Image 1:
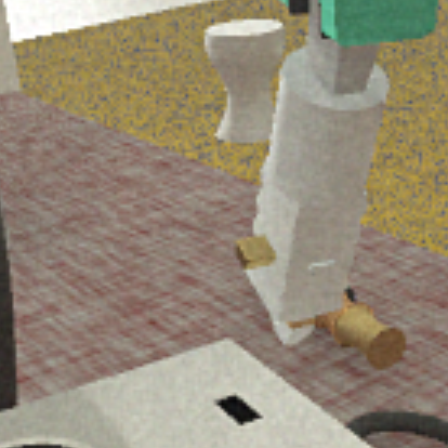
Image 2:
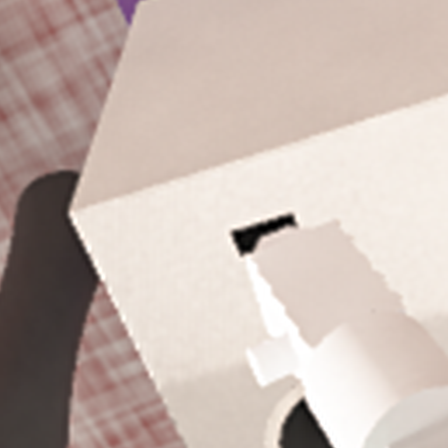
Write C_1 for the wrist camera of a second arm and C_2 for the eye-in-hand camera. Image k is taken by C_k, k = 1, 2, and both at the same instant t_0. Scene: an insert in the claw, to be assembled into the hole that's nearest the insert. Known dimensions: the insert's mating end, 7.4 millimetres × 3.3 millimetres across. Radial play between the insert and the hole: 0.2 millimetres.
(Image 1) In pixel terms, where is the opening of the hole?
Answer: [237, 409]

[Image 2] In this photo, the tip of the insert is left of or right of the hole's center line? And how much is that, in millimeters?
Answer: Right, 1 mm

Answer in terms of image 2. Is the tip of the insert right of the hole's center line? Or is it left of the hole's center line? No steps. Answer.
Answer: Right

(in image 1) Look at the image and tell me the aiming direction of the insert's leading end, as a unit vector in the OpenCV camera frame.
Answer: [-0.08, 0.65, 0.76]

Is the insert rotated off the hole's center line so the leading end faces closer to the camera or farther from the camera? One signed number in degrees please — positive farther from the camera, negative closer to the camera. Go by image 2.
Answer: +9

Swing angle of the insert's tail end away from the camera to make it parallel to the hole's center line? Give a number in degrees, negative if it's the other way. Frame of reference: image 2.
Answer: +9

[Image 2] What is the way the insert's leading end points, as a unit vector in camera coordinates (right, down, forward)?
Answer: [-0.35, -0.25, 0.90]

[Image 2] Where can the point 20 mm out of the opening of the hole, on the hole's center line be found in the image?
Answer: [255, 346]

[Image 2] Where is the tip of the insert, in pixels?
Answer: [276, 238]

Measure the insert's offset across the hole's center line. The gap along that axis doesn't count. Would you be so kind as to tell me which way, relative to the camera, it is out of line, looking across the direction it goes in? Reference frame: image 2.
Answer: Toward the camera

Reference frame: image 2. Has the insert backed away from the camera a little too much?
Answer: No

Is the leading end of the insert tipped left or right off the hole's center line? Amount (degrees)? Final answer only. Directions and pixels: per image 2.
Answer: Left, 20°

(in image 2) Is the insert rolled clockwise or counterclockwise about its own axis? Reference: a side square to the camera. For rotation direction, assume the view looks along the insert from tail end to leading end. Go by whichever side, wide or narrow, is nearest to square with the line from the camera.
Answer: Clockwise

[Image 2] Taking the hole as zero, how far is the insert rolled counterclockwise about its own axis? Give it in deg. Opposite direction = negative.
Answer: -6

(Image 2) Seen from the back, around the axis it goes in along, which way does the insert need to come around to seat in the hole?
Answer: Counterclockwise

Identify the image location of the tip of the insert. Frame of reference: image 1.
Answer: [284, 337]

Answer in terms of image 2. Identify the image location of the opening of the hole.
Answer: [266, 234]

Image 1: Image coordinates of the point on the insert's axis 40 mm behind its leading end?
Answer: [336, 69]

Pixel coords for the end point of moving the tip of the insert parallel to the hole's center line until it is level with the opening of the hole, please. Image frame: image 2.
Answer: [281, 182]

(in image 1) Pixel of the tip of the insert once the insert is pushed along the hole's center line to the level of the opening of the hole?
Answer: [288, 408]

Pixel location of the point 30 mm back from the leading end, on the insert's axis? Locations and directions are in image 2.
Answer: [384, 389]
